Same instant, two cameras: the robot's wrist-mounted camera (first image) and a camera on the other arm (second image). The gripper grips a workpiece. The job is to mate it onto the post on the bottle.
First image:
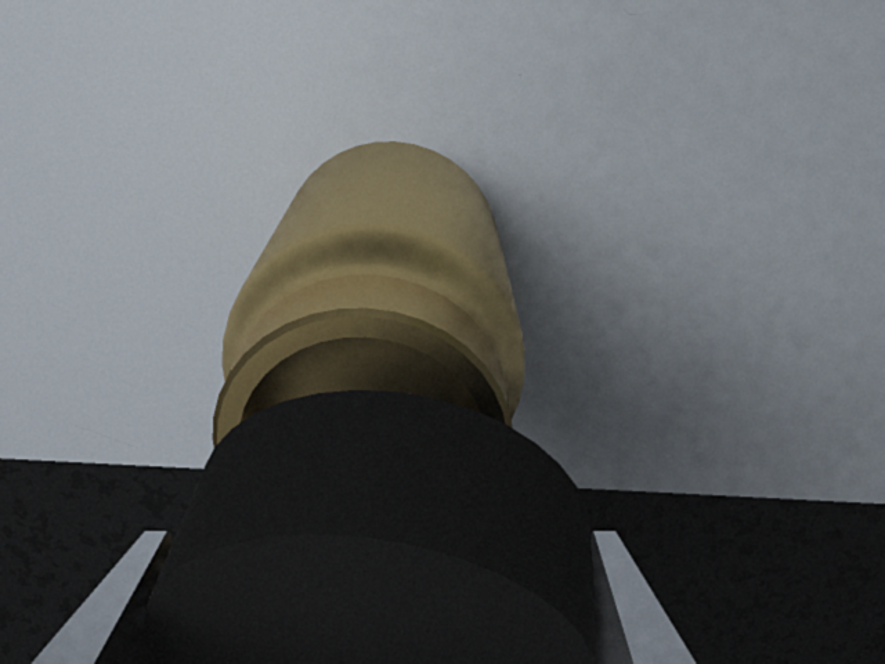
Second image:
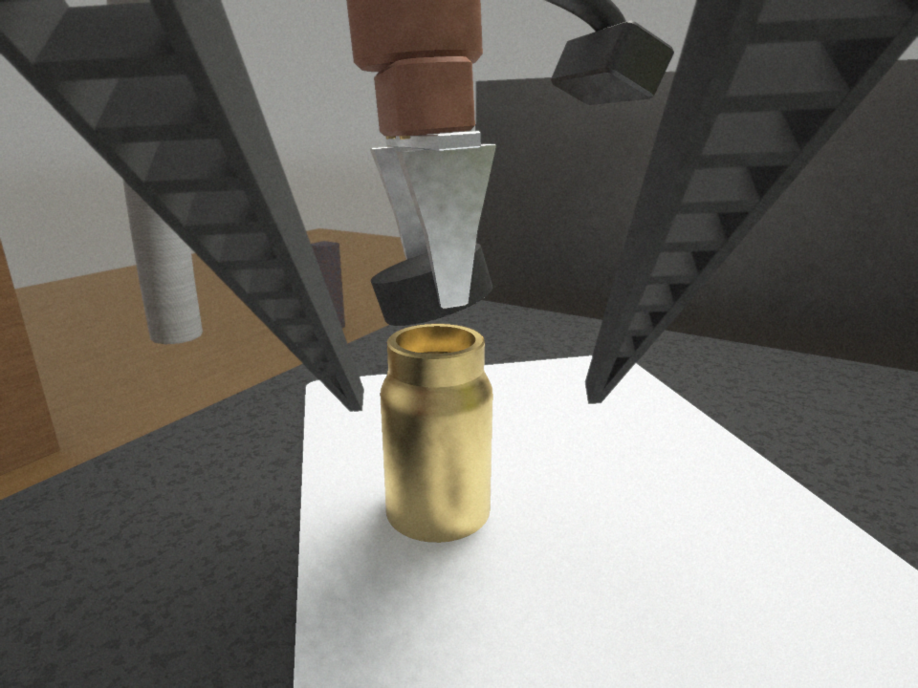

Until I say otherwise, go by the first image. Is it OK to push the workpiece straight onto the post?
No. Swing the workpiece's tail end 4.5 deg right and 16.6 deg toward the camera, pivoting on its leading end. Shift the workpiece 6.4 mm left and 0.9 mm away from the camera. Then guide it straight on.

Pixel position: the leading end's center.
x=393, y=527

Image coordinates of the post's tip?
x=363, y=449

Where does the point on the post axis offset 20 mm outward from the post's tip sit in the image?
x=353, y=518

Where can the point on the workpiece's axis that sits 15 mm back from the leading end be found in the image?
x=378, y=615

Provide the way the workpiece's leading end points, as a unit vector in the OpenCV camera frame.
[0.10, -0.65, 0.76]

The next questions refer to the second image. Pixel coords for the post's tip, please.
x=435, y=338

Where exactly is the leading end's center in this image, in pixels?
x=438, y=303

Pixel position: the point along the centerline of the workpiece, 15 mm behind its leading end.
x=430, y=276

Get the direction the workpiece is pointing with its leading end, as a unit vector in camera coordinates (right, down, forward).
[0.30, 0.90, 0.31]

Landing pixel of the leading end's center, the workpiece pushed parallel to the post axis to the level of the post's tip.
x=439, y=342

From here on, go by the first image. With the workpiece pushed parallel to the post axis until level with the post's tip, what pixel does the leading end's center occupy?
x=398, y=448

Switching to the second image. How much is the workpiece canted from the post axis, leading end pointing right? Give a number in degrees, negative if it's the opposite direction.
+17.0

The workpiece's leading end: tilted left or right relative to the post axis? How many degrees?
17.0 deg right

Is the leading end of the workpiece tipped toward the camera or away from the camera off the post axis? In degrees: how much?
2.2 deg toward
